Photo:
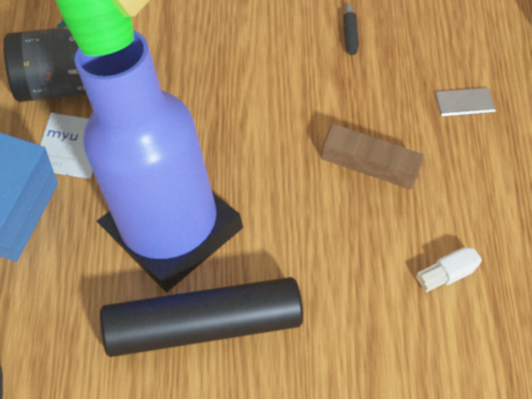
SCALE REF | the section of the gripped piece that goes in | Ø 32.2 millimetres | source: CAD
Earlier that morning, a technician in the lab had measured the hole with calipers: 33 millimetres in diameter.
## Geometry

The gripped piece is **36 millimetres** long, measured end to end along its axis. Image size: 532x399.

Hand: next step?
Tilt the gripped piece's rear end 20° to the near side, pivoting on its leading end. Shift the gripped piece 4.1 mm to the far side. Then guide it straight in.
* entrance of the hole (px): (111, 53)
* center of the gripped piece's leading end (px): (107, 44)
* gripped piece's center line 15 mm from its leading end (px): (98, 15)
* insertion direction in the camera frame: [0.11, 0.60, 0.79]
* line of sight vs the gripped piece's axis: 71°
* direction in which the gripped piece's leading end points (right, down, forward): [0.21, 0.82, 0.54]
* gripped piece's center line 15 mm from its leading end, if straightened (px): (99, 20)
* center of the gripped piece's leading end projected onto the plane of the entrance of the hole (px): (112, 58)
